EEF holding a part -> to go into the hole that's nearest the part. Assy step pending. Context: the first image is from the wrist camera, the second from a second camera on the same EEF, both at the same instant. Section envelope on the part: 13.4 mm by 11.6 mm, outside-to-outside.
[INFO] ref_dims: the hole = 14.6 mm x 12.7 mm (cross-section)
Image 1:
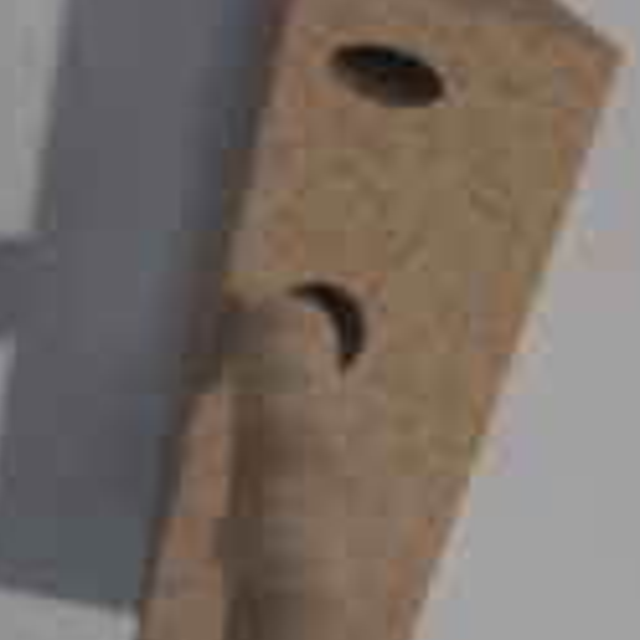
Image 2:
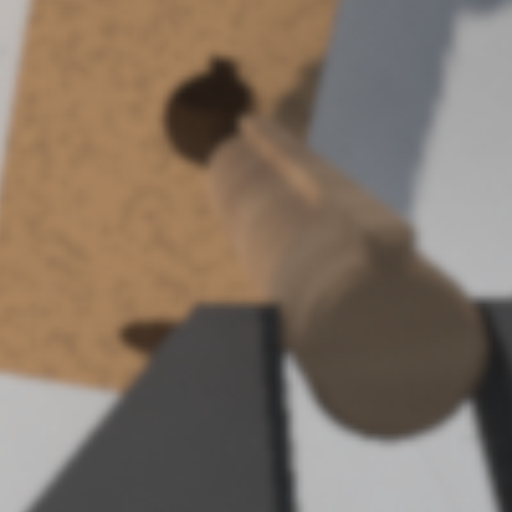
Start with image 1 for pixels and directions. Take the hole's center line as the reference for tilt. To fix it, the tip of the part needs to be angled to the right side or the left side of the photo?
It needs to be angled to the left side.
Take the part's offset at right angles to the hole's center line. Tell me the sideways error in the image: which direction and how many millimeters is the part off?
Left, 3.6 mm
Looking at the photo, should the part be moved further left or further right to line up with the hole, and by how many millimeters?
Further right, 3.6 mm
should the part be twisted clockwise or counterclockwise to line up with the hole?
clockwise
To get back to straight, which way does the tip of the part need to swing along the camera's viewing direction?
Away from the camera
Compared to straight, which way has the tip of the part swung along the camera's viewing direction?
Toward the camera
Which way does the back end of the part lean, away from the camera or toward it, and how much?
Away from the camera, 10.3 degrees.
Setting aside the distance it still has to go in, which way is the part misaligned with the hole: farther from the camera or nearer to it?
Nearer
